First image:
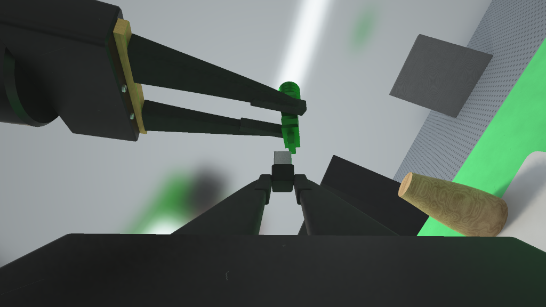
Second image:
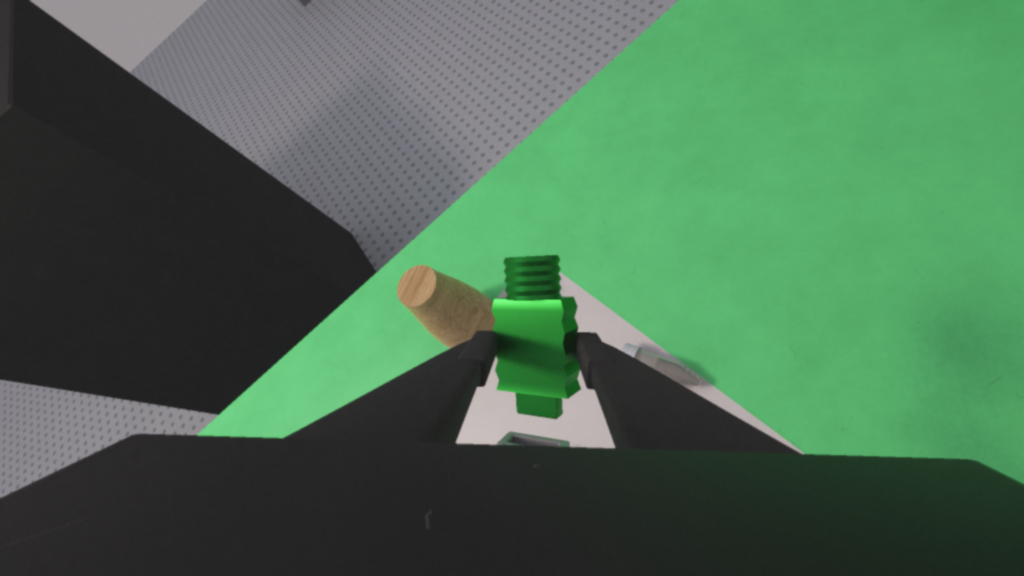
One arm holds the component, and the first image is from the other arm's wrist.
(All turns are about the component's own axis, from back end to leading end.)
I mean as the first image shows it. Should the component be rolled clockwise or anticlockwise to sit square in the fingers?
Clockwise
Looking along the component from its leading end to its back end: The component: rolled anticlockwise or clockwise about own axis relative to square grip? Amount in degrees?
28° anticlockwise
